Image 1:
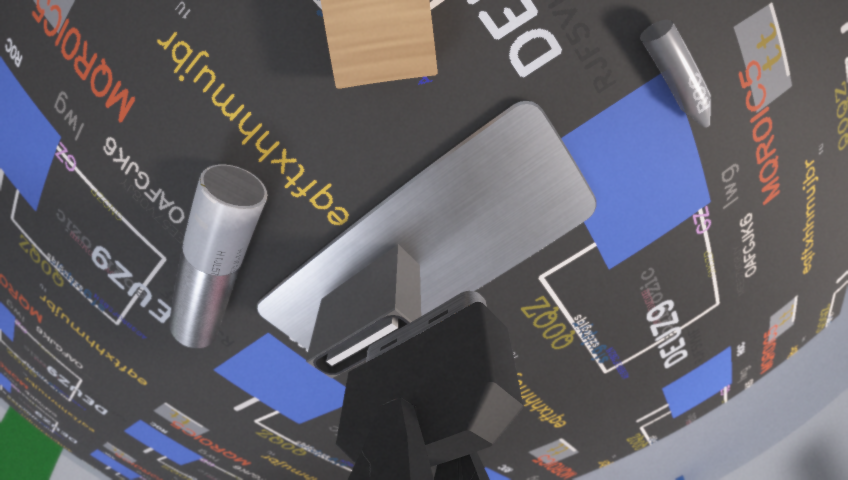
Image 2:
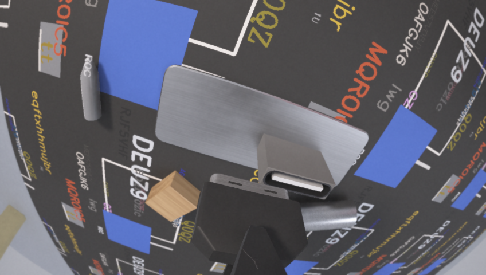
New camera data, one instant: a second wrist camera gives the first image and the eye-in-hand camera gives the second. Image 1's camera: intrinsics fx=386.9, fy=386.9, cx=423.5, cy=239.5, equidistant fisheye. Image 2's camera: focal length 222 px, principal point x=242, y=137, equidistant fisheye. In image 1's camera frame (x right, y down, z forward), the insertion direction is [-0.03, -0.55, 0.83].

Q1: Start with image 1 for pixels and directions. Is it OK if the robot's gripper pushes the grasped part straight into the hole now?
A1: Not yet. Move the grasped part 16.3 mm left and 18.0 mm away from the camera. Then push it straight in.
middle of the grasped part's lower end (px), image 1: x=423, y=329
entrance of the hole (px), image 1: x=359, y=348
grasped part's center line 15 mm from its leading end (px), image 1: x=422, y=379
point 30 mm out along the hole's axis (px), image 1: x=348, y=442
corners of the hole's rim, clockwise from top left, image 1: x=311, y=362, x=394, y=313, x=414, y=330, x=331, y=376
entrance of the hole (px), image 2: x=299, y=185
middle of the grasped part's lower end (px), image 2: x=249, y=187
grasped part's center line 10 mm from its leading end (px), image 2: x=250, y=206
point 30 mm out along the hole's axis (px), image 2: x=311, y=238
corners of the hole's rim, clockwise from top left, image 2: x=269, y=170, x=332, y=186, x=324, y=197, x=262, y=183
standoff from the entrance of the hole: 8.0 mm
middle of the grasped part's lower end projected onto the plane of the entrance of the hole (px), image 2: x=249, y=175
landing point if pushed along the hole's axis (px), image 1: x=422, y=306
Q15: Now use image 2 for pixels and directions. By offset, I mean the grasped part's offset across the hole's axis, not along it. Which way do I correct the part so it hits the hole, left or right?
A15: right
